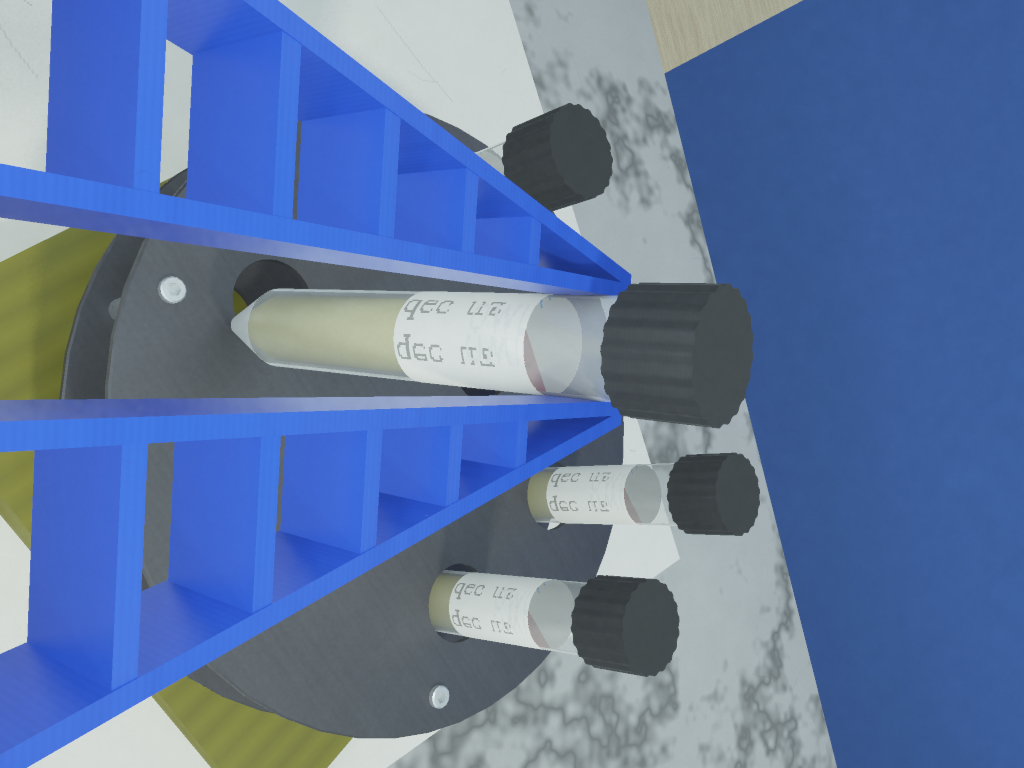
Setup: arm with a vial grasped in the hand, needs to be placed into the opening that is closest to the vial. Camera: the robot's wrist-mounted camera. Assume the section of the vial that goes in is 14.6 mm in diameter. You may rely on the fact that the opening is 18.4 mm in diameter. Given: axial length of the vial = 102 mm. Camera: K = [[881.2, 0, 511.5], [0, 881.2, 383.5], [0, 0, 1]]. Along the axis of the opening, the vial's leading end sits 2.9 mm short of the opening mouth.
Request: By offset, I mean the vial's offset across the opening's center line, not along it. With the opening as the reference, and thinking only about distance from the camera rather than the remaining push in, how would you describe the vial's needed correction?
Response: Further from the camera

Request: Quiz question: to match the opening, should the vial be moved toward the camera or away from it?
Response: Away from it

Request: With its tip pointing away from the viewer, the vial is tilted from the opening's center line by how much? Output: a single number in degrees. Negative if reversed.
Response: -5

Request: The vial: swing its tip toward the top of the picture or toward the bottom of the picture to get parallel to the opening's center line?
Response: down

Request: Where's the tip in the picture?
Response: (238, 324)

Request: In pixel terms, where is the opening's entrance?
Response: (274, 303)

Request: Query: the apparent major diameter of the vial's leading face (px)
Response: 19

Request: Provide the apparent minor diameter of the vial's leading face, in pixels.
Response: 16

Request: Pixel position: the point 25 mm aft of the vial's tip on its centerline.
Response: (322, 330)

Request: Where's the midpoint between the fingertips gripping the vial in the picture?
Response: (596, 348)

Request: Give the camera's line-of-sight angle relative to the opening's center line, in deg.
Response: 31

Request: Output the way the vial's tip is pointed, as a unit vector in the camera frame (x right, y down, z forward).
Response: [-0.79, -0.08, 0.61]

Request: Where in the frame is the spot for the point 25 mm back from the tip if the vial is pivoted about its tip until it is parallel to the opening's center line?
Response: (306, 305)

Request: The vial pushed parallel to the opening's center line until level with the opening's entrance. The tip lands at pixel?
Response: (232, 326)

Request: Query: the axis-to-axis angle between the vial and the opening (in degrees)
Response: 13
